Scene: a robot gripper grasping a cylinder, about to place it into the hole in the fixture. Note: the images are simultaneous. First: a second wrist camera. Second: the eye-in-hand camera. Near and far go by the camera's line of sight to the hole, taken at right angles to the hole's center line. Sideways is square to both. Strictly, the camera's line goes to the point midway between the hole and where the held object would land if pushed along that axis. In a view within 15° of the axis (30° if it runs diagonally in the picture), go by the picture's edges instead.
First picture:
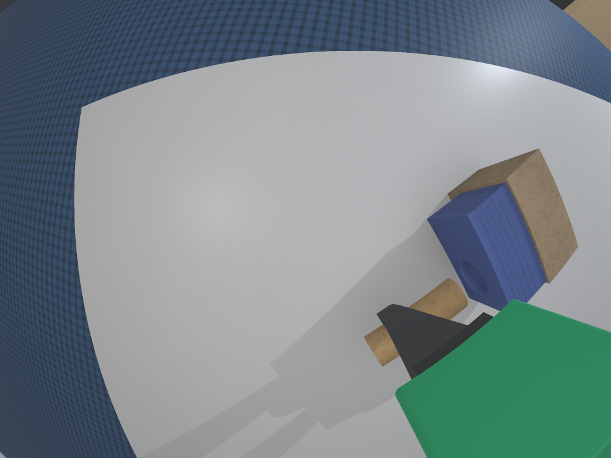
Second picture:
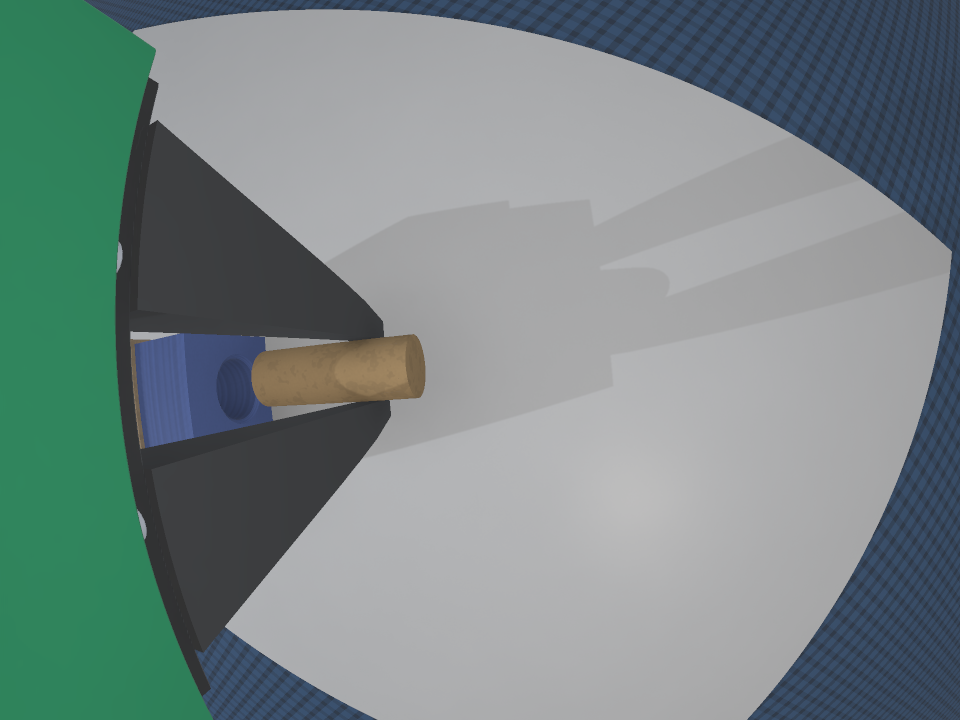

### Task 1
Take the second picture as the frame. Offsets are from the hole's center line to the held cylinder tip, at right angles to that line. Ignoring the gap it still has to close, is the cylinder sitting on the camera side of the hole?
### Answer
No
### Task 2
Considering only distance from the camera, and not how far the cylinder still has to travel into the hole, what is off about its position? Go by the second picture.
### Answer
It is too far from the camera
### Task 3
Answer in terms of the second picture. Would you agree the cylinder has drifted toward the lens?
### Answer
No
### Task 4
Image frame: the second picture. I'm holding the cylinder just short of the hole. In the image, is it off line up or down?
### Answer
up
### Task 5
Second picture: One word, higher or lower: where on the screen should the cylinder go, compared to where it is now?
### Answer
lower
